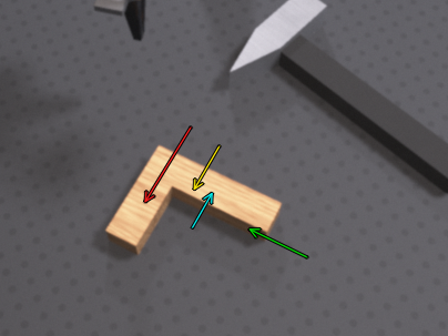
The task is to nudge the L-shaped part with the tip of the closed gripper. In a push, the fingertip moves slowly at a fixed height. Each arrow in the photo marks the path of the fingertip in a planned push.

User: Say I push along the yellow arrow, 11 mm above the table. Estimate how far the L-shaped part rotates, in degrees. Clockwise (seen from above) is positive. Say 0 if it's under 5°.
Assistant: 0
